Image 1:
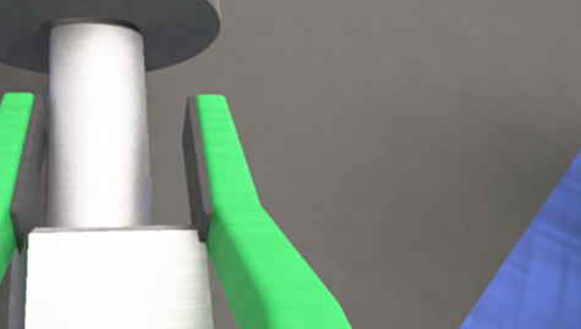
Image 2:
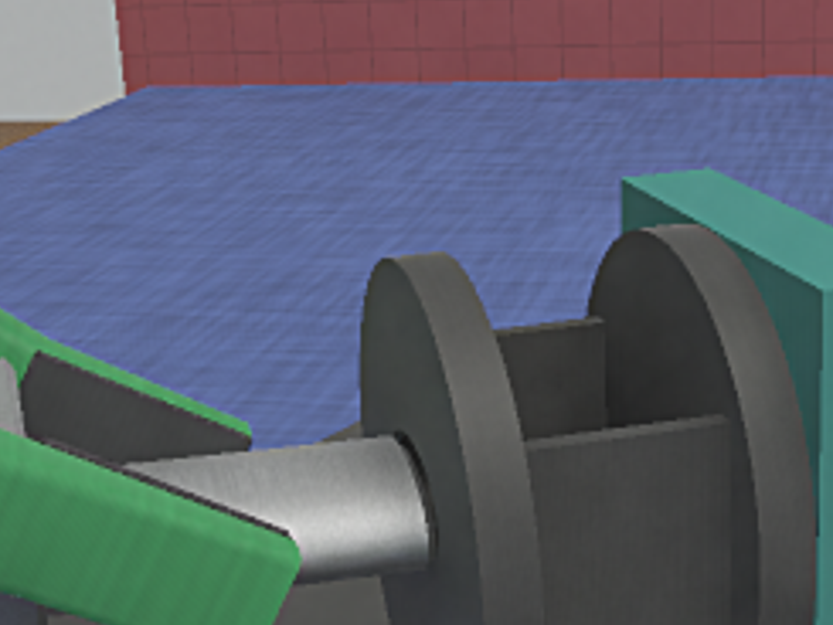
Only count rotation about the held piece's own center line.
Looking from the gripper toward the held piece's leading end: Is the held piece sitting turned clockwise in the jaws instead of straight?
yes
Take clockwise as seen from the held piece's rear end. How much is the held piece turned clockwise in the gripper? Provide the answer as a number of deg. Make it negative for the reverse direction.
16
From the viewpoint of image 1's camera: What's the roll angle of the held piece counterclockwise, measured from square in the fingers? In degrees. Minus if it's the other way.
-16
